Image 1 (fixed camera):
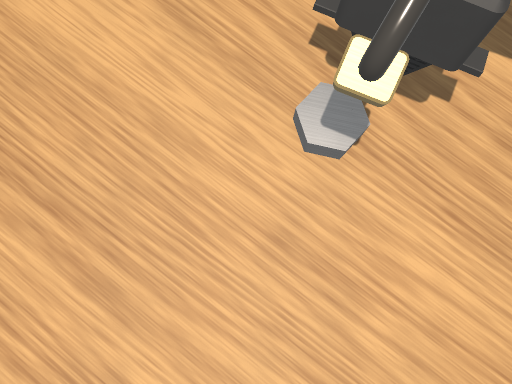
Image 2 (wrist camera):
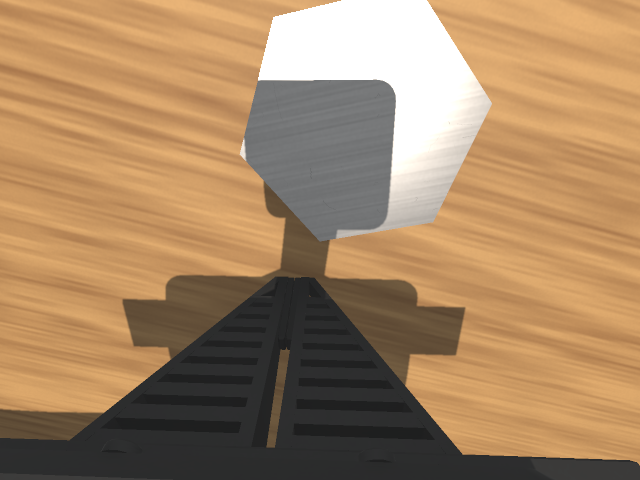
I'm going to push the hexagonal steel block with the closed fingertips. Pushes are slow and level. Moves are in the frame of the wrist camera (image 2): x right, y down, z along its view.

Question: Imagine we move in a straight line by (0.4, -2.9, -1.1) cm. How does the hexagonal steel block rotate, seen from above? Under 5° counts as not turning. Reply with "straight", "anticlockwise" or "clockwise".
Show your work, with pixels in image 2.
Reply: The push goes from (295, 282) to (307, 183).
In image 2, it goes mostly up.
The center of mass is at (357, 128).
The push's line passes left of the center of mass.
Pushing up, left of the center of mass, turns it clockwise.
Answer: clockwise

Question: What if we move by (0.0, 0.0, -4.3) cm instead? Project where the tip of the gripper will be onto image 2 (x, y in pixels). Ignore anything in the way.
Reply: (276, 314)

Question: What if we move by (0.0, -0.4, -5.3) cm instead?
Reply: (266, 304)
